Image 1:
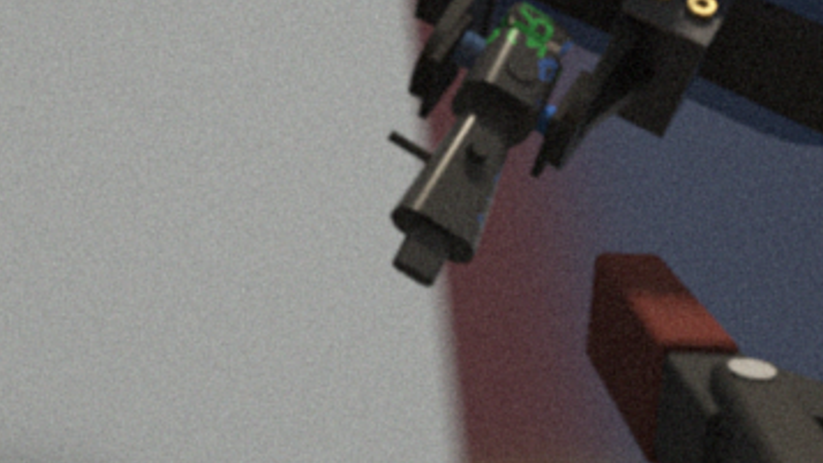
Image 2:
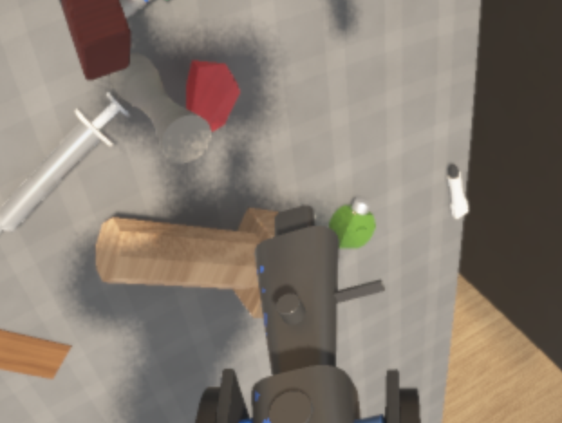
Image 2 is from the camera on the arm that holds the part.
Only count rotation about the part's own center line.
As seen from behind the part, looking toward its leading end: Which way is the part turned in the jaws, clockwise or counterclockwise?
counterclockwise
